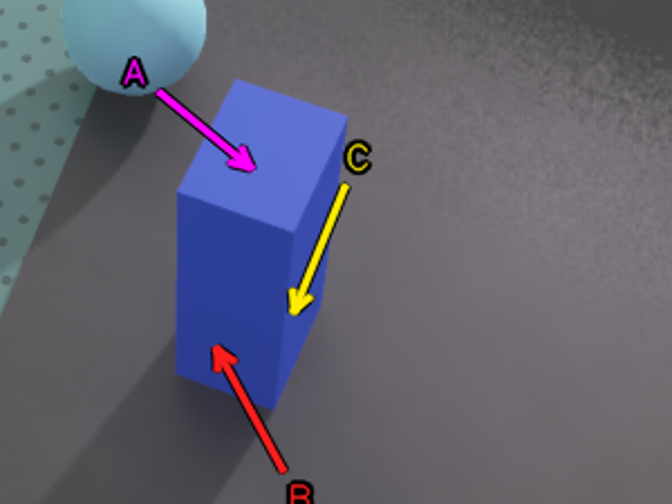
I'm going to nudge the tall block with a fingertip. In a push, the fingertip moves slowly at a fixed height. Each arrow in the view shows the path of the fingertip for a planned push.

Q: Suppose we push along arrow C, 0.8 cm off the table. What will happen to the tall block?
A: It slides, and turns clockwise by about 25° (seen from above).
